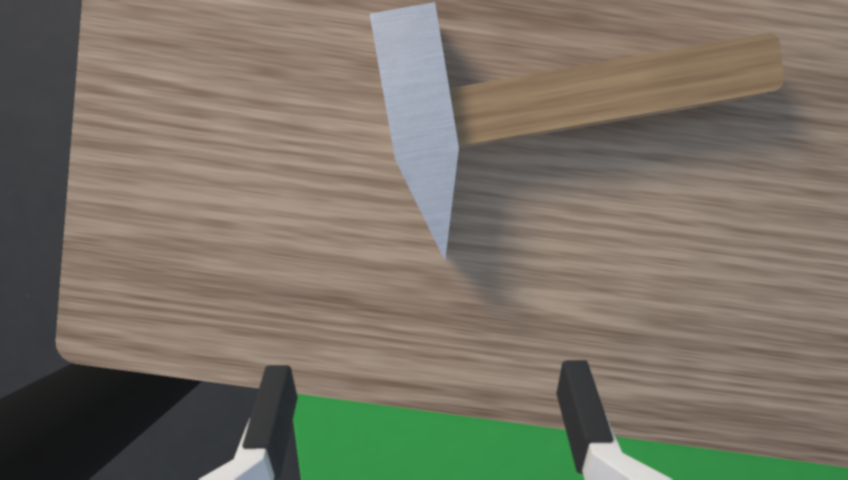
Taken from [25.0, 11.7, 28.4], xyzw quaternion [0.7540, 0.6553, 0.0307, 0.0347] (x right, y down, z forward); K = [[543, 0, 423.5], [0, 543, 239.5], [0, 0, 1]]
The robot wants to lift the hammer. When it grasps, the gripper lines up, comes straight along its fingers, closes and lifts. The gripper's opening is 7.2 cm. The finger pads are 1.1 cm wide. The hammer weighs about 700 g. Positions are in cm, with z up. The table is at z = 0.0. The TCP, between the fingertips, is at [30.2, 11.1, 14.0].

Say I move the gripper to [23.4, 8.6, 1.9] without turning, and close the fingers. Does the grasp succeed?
No.
